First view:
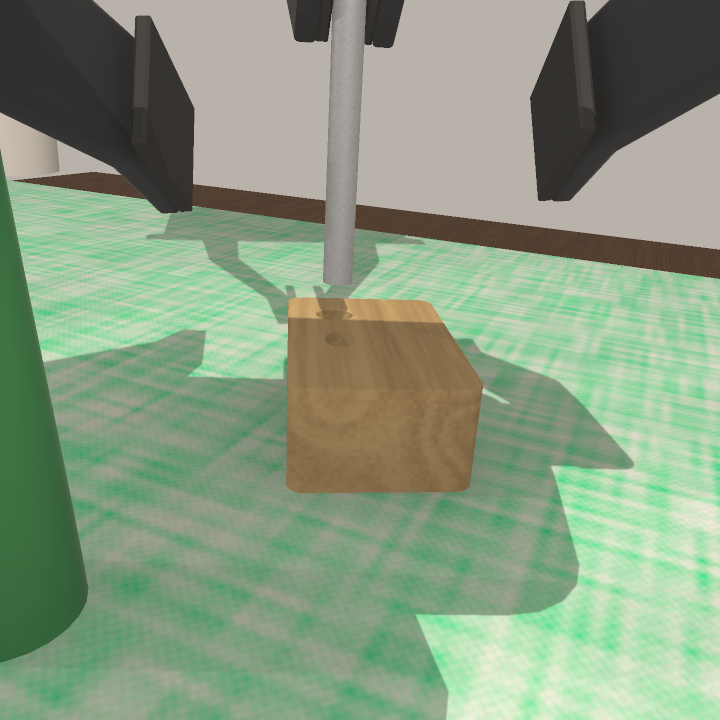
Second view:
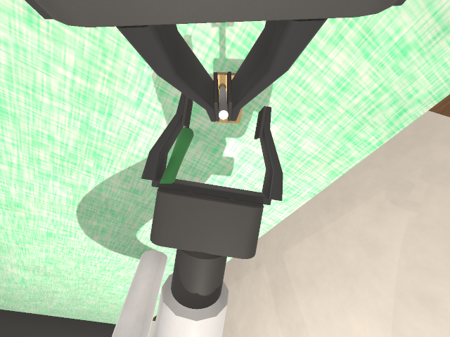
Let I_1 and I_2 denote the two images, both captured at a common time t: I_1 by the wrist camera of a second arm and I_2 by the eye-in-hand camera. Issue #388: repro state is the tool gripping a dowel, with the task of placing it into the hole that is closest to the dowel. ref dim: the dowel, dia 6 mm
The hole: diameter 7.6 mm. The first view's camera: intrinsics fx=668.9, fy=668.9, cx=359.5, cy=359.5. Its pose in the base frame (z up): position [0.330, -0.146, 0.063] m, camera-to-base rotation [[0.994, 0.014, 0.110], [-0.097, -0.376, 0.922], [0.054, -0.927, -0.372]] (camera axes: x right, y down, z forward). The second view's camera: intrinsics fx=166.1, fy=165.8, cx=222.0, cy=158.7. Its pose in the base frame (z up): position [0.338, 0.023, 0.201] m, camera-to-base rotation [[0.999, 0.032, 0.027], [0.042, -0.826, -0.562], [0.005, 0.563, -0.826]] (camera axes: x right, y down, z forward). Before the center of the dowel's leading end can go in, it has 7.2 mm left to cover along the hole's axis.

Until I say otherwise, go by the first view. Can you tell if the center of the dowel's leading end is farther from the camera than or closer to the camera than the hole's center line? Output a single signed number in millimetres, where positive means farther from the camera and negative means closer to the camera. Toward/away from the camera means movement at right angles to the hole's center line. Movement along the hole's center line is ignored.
-0.7
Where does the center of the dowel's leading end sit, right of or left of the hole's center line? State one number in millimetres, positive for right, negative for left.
0.3
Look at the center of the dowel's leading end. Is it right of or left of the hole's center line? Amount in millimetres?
0.3 mm right
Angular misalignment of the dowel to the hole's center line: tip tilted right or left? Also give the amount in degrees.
0 deg
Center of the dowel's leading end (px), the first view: (337, 281)
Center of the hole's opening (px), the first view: (334, 313)
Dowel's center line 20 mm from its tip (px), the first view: (341, 181)
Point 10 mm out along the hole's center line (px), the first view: (336, 267)
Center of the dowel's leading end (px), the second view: (222, 89)
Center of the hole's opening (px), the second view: (222, 87)
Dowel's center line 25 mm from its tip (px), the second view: (222, 95)
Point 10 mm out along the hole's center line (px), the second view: (222, 89)
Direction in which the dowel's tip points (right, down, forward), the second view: [0.00, -0.56, 0.83]
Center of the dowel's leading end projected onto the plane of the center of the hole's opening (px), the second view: (222, 88)
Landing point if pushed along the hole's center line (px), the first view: (336, 315)
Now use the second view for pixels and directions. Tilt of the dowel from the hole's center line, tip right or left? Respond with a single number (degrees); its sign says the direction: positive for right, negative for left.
0
